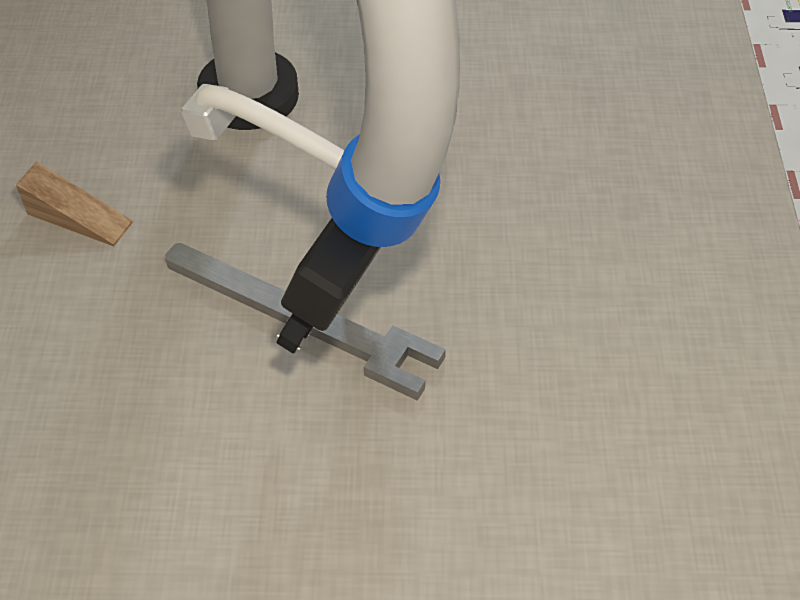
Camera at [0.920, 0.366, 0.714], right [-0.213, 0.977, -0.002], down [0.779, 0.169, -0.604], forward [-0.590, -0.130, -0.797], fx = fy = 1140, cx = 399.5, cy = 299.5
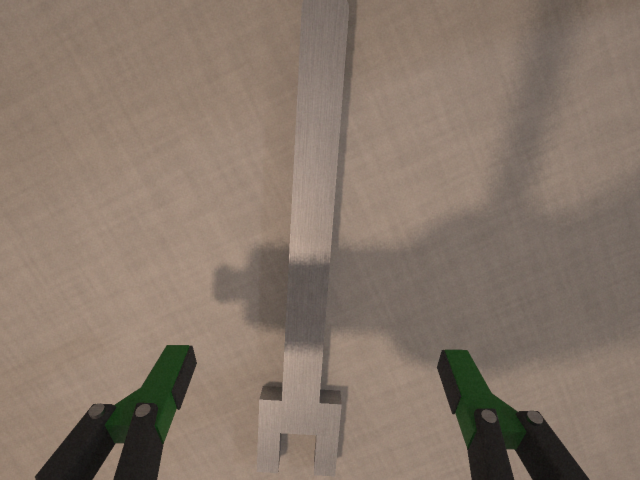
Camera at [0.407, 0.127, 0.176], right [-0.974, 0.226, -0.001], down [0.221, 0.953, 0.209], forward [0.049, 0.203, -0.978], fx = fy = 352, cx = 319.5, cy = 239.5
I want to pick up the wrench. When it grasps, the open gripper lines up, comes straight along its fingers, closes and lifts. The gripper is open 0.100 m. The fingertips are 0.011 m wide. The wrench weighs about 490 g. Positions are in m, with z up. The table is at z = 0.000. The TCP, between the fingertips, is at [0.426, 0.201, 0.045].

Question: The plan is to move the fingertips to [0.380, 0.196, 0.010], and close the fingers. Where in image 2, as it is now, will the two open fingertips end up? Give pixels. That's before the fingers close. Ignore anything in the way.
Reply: [304, 289] and [504, 293]

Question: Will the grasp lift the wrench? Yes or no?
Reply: No

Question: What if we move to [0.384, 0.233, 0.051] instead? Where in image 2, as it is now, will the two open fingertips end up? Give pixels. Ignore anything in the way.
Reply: [311, 410] and [557, 414]

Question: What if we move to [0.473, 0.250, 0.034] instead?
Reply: [137, 453] and [348, 457]
